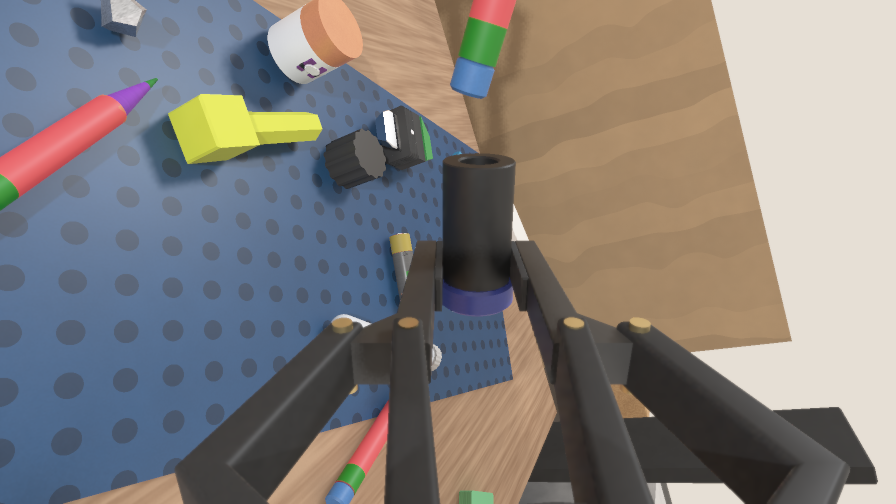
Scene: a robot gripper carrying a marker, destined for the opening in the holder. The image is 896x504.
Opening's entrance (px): (479, 160)
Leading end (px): (467, 93)
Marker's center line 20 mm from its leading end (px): (487, 24)
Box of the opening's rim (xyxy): [459, 156, 498, 164]
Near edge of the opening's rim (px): (479, 164)
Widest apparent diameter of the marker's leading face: 32 px
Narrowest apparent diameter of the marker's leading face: 4 px
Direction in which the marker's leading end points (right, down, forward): [-0.28, 0.87, 0.41]
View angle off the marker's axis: 84°
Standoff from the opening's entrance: 20 mm
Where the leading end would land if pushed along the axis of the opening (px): (466, 158)
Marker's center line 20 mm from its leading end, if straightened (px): (468, 21)
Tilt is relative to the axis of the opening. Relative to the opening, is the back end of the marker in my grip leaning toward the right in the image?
Yes
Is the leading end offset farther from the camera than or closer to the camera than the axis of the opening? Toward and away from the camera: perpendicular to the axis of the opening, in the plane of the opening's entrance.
Farther
